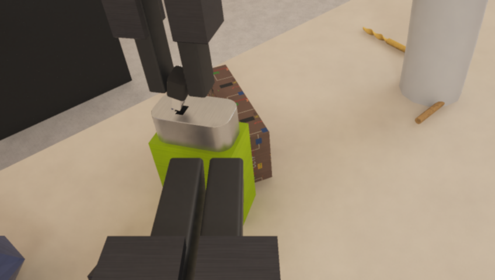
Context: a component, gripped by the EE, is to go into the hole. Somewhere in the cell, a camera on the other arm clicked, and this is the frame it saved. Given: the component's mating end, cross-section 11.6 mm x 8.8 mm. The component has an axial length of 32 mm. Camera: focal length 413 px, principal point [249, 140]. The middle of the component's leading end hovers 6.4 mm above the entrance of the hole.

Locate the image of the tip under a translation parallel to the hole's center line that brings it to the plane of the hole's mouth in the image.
[180, 111]
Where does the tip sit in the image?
[178, 104]
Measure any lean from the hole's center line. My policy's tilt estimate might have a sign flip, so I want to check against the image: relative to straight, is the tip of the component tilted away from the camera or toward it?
The tip is tilted away from the camera.
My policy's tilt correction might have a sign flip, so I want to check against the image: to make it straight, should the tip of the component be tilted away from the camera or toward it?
The tip should be tilted toward the camera.
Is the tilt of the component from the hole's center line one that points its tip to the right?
no
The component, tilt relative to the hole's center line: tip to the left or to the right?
left
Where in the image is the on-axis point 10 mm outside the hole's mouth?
[179, 99]
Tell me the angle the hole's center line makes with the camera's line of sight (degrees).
54 degrees
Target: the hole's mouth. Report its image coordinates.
[182, 110]
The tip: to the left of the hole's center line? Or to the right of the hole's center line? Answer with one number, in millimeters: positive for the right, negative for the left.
-2
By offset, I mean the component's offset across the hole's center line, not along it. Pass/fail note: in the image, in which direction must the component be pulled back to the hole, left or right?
Right
